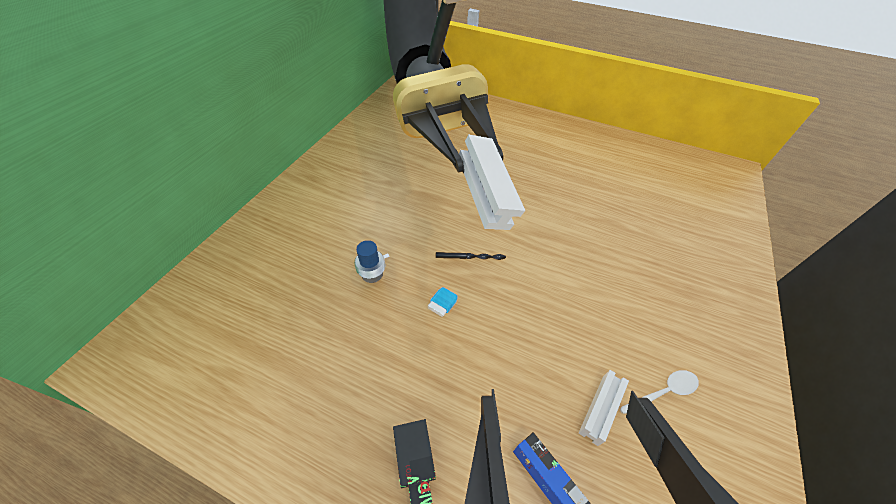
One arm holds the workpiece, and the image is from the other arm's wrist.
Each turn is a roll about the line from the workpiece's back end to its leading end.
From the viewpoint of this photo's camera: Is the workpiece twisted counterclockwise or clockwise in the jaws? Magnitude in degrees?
clockwise, 26 degrees
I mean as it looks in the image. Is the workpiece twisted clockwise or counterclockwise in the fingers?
clockwise
